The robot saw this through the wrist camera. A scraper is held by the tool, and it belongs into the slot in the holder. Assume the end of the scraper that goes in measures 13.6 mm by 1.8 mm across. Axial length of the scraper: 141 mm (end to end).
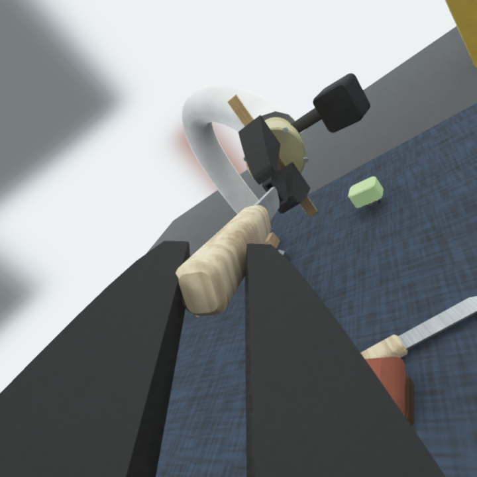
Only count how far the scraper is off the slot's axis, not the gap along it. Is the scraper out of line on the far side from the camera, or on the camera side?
On the camera side, 3.5 mm.
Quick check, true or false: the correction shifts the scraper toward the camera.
False
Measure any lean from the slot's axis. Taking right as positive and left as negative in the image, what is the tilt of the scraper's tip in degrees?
9°
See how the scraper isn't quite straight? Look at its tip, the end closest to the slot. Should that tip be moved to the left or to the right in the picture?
Left
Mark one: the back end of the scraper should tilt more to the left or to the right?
right
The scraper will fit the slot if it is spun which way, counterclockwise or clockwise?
counterclockwise
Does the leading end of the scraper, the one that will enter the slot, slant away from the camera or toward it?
away
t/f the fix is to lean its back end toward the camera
false
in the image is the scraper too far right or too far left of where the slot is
too far right
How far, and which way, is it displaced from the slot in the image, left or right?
1.8 mm right
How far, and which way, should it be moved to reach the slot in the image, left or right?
1.8 mm left
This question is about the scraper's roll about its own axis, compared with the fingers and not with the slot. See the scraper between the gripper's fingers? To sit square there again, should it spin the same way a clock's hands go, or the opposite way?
It should spin the same way as a clock's hands, by 17°.
